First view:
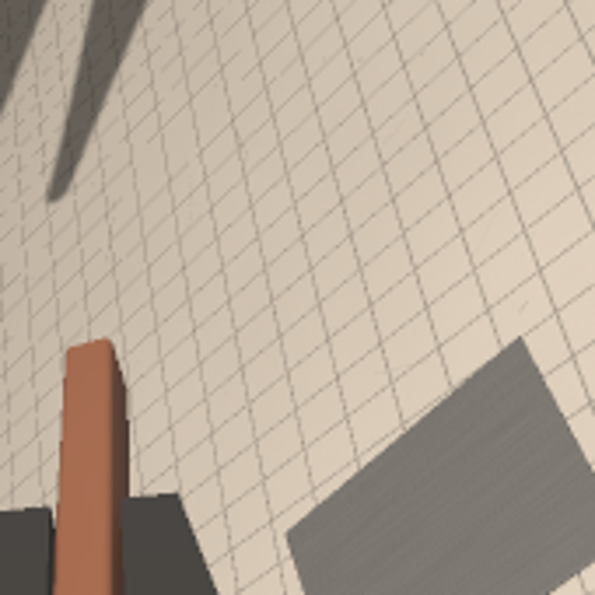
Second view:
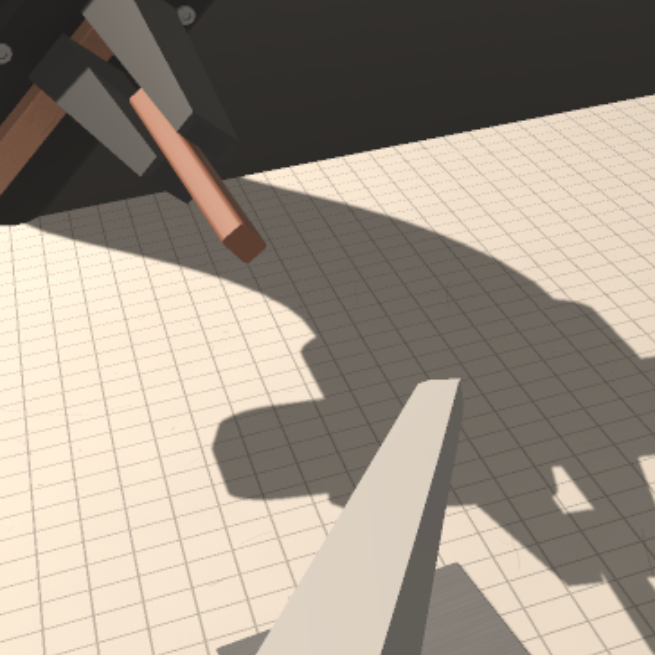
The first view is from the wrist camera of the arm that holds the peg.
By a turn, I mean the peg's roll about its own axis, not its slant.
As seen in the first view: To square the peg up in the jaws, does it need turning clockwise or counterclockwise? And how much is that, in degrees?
10° clockwise
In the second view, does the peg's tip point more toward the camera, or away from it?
toward
